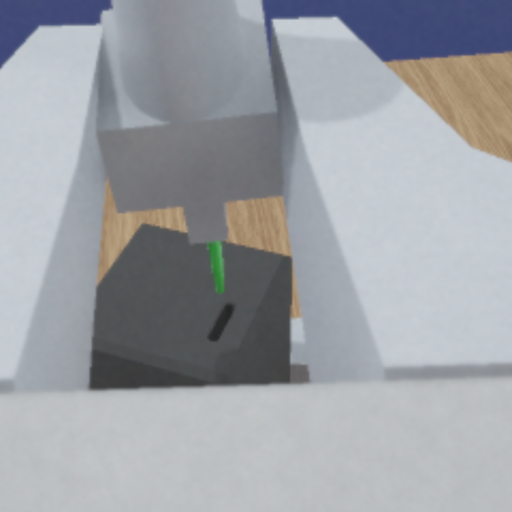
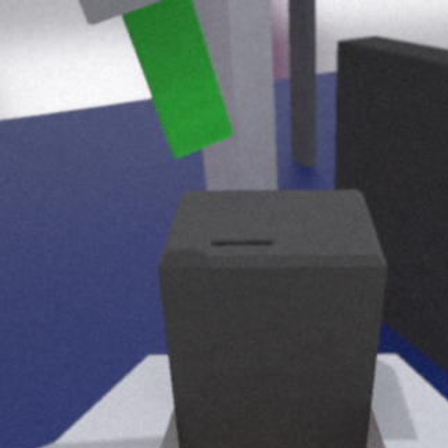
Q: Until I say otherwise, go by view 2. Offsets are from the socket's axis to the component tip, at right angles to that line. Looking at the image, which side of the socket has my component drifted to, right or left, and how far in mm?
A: Left, 3.9 mm
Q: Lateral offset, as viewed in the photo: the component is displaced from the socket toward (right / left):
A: Left
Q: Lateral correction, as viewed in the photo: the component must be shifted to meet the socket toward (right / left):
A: Right
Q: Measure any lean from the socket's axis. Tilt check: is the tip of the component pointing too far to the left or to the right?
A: right
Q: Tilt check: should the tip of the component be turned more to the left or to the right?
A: left
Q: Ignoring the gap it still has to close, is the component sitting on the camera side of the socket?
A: Yes
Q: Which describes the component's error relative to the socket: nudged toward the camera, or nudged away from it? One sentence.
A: It's nudged toward the camera.
